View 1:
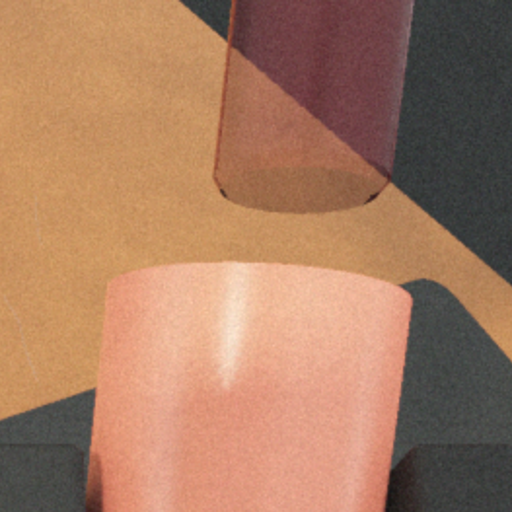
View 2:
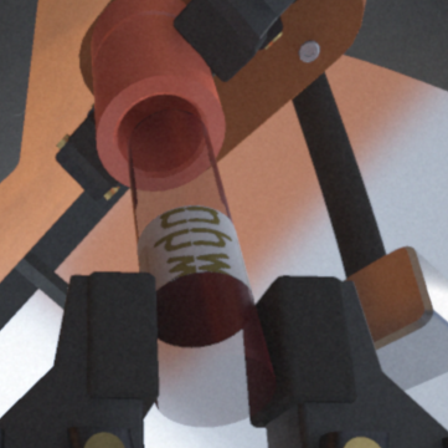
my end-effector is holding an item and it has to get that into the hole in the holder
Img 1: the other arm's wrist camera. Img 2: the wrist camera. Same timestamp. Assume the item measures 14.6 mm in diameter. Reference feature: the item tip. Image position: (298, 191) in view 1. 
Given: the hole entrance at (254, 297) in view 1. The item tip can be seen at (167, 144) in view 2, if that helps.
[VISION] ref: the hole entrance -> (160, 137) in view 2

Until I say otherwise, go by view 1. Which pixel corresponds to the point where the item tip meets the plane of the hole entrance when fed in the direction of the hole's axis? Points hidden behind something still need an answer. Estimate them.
(284, 307)
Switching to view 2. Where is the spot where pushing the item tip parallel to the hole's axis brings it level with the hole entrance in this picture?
(162, 116)
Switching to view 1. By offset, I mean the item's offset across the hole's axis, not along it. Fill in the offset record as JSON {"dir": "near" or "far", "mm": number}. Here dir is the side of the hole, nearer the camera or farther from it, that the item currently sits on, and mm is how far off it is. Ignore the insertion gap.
{"dir": "far", "mm": 3.5}
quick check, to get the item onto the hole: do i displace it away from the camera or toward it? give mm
toward the camera, 3.5 mm
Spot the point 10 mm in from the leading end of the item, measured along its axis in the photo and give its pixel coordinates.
(312, 69)
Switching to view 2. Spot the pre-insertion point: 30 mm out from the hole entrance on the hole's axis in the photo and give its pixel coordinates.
(178, 238)
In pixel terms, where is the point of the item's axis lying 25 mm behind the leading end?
(184, 235)
